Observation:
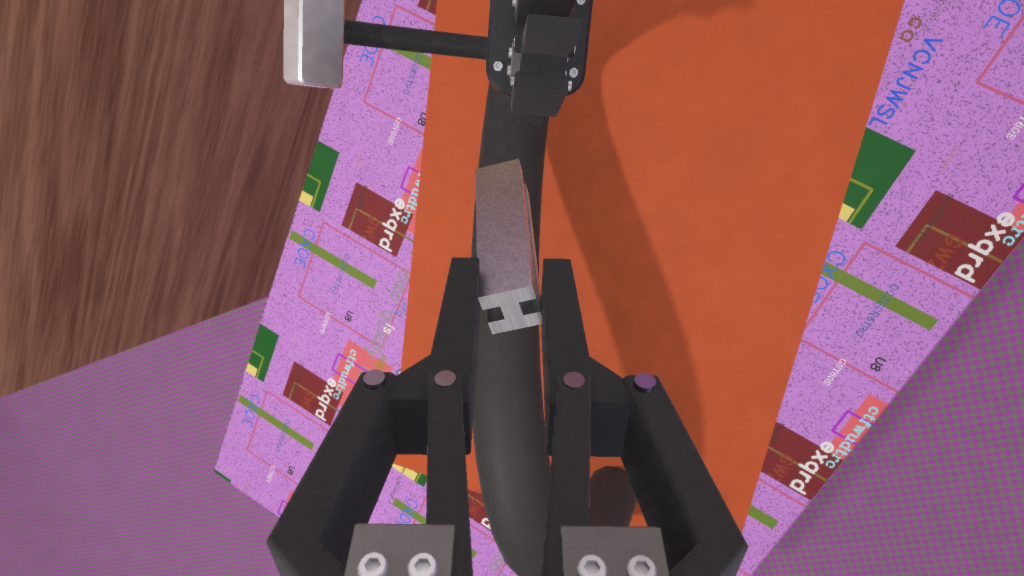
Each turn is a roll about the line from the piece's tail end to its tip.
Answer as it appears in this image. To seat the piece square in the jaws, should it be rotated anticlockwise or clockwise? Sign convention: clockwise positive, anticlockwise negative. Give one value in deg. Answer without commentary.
15
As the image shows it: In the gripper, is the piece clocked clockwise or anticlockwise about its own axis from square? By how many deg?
15 deg anticlockwise
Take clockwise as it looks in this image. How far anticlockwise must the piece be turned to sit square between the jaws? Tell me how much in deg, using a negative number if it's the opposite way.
-15
